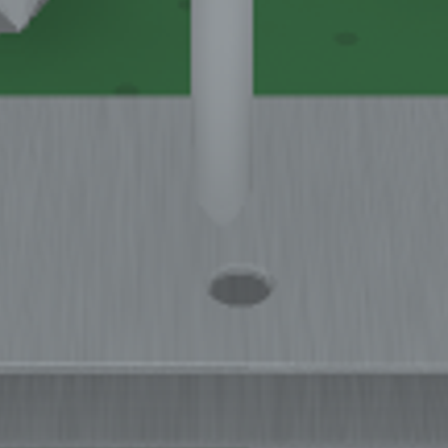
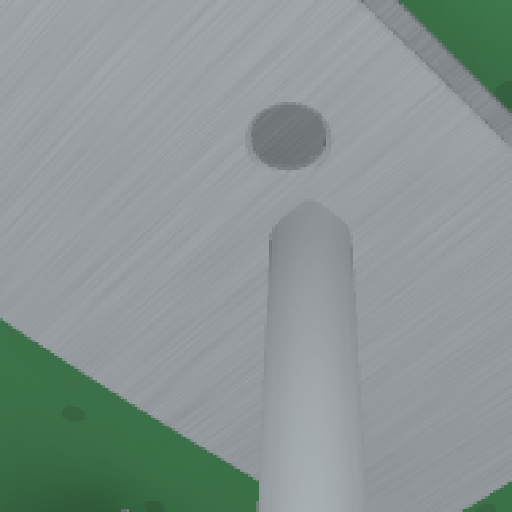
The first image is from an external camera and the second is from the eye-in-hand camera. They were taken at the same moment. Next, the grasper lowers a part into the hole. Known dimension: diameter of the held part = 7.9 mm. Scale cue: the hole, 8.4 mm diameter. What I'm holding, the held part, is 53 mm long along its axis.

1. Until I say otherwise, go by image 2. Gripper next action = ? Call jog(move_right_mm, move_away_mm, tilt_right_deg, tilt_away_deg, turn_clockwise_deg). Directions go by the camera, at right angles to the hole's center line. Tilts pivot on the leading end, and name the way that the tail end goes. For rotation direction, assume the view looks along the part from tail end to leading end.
jog(-2.0, -1.6, 2, -2, 0)
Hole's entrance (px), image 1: [240, 284]
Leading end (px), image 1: [222, 219]
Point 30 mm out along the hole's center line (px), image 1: [243, 105]
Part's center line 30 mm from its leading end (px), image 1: [222, 27]
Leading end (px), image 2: [310, 211]
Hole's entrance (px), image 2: [288, 141]
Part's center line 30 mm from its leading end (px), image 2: [312, 446]
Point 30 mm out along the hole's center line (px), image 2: [293, 322]
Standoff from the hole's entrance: 11.5 mm
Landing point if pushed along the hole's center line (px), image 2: [307, 152]
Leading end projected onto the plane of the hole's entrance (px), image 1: [221, 286]
